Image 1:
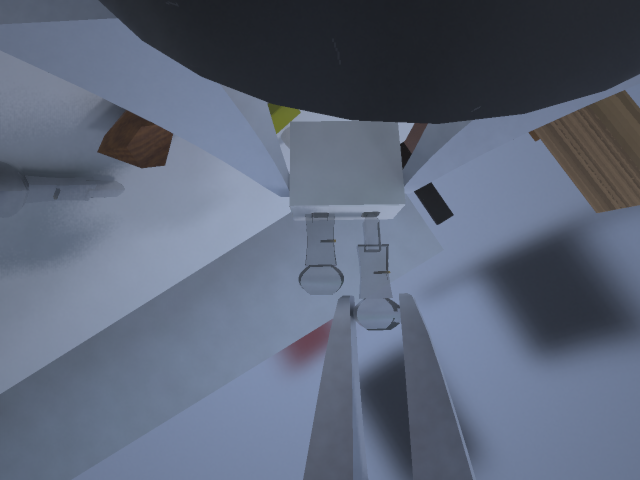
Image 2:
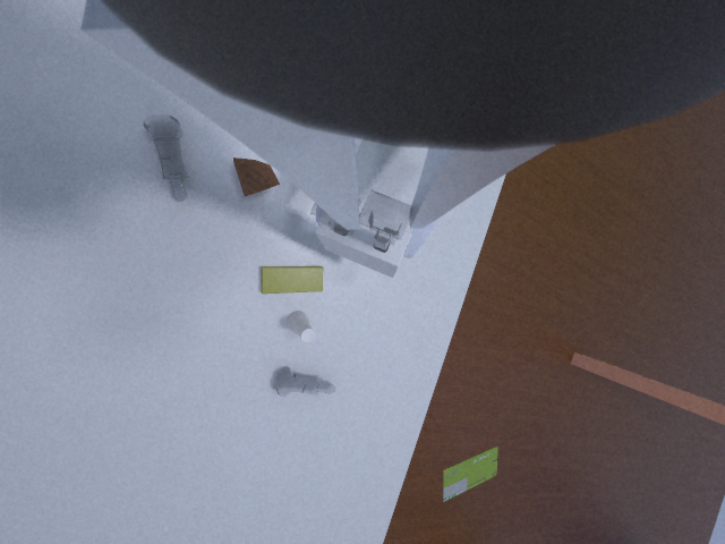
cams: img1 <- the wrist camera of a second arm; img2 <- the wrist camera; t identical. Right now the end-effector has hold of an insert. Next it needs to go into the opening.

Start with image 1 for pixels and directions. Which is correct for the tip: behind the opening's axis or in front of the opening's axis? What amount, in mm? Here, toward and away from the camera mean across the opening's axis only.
0.0 mm

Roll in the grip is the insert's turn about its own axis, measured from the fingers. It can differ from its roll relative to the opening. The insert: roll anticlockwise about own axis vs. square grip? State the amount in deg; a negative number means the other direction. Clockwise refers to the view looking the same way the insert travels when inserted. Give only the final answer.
-24

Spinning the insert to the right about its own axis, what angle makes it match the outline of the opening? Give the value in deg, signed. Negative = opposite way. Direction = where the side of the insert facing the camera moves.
0
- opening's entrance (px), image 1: (370, 214)
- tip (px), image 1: (370, 214)
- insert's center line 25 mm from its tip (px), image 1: (373, 260)
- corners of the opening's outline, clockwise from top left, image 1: (363, 211), (380, 211), (377, 217), (360, 217)
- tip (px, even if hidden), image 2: (381, 243)
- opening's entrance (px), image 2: (381, 244)
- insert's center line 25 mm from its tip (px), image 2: (383, 232)
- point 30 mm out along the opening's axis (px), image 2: (383, 229)
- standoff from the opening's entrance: 0.2 mm
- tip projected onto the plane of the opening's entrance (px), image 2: (381, 244)
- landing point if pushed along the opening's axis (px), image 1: (370, 214)
